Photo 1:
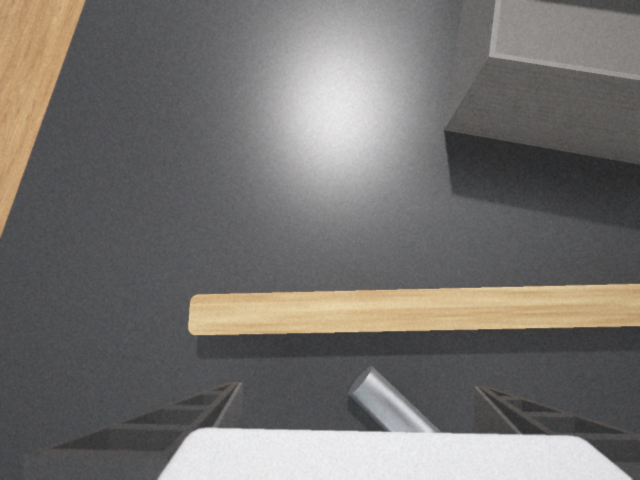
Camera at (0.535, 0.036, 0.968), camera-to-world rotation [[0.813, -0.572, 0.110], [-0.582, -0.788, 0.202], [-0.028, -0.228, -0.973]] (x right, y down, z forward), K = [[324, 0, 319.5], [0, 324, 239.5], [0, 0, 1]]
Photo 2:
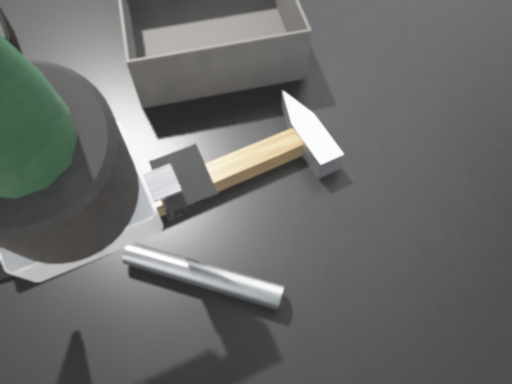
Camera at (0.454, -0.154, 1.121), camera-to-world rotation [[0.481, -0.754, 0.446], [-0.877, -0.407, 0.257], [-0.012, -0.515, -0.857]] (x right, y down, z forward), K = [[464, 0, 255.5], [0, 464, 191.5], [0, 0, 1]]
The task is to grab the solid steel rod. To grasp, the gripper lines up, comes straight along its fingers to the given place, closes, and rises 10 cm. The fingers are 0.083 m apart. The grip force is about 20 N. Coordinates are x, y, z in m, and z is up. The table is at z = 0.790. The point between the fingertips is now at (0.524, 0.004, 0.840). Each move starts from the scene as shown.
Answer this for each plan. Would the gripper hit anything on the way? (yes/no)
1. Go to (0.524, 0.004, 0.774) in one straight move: yes
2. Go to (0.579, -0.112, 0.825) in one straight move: no
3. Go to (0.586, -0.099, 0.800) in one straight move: yes
